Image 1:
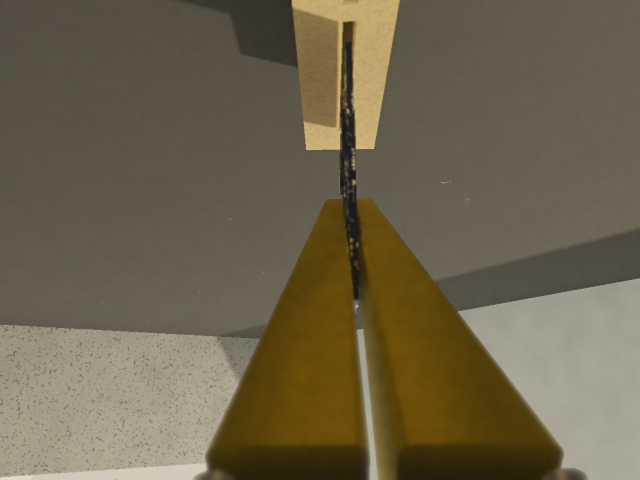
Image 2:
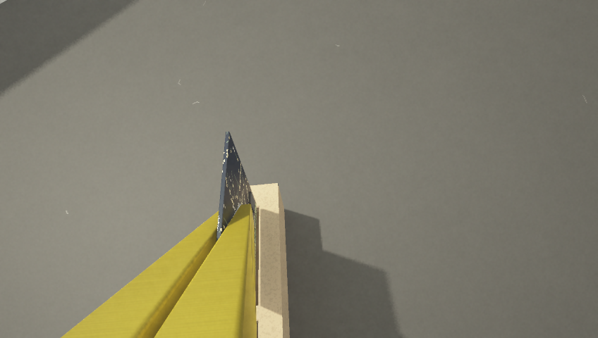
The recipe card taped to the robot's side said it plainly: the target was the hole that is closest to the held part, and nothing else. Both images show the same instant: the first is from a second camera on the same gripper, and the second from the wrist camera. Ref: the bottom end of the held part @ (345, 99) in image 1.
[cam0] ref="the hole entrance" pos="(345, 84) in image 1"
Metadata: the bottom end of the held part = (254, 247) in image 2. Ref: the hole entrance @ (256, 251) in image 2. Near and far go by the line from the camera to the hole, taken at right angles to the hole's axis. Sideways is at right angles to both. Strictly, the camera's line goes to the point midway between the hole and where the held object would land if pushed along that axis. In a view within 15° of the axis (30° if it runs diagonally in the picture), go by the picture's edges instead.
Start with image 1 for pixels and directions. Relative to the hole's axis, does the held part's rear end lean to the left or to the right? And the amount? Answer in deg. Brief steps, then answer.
Leading end at (345, 99)
30 mm back along its center line: (348, 198)
If it were straight, that would be at (348, 197)
The difference has a component of 0.0 px to the left
At about 3.69 px/mm, that's 0.0 / 3.69 = 0.0 mm
Its rear end leans asin(0.0 / 30) = 0° that way
So: 0 degrees
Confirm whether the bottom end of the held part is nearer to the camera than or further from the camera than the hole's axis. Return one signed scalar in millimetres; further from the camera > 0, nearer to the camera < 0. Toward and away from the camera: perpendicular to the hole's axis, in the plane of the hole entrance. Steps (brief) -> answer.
Image 1: leading end at (345, 99), hole at (345, 84)
Image 2: leading end at (254, 247), hole at (256, 251)
Let g be the gap along the axis, d the offset away from image 1's camera, and s the offset to the right in image 1
s ≈ 0.0 mm
In image 1 it looks 4.0 mm out along the axis: 0.85 g + 0.52 d = 4.0
In image 2 it looks 2.2 mm out along the axis: 0.41 g + 0.84 d + 0.36 s = 2.2
Solving: g = 4.4 mm, d = 0.5 mm
So: +0.5
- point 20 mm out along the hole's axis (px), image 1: (347, 148)
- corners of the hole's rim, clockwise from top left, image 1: (342, 22), (354, 22), (347, 129), (339, 129)
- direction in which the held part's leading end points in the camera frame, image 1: [-0.01, -0.96, 0.27]
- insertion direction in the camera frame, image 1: [-0.01, -0.96, 0.28]
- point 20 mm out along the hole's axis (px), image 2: (248, 236)
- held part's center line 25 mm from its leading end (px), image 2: (244, 227)
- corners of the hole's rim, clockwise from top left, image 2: (254, 207), (258, 206), (258, 305), (252, 305)
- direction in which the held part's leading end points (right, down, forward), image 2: [0.08, 0.58, 0.81]
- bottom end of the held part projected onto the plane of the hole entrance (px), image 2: (255, 250)
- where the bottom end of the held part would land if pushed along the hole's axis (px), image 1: (345, 85)
